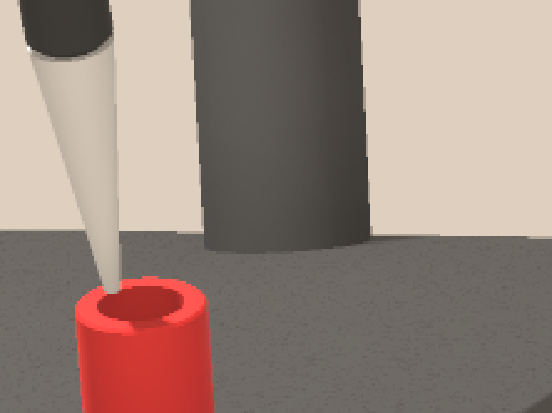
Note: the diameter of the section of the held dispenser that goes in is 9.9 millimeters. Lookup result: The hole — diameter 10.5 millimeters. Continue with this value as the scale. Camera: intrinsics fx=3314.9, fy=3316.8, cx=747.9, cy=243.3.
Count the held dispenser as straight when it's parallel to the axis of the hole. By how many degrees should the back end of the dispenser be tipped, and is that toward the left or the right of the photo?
4°, toward the right.

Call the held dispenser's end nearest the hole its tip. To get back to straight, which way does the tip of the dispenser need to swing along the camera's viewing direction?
Toward the camera

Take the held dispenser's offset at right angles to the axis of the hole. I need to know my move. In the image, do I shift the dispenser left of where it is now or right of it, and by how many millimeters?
Right of it, 3.2 mm

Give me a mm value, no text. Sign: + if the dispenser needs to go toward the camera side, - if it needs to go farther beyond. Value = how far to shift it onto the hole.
2.0
